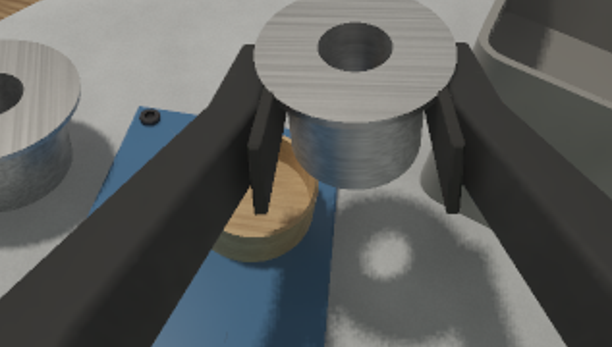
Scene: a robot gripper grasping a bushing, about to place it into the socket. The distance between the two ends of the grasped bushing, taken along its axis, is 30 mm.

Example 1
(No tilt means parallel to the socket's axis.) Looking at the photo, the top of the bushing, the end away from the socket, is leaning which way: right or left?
left

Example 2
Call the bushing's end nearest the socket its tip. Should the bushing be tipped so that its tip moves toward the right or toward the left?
Its tip should move toward the left.

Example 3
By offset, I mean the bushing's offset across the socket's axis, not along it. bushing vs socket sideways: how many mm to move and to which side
23.6 mm, left

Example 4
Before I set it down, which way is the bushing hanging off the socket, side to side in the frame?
Right
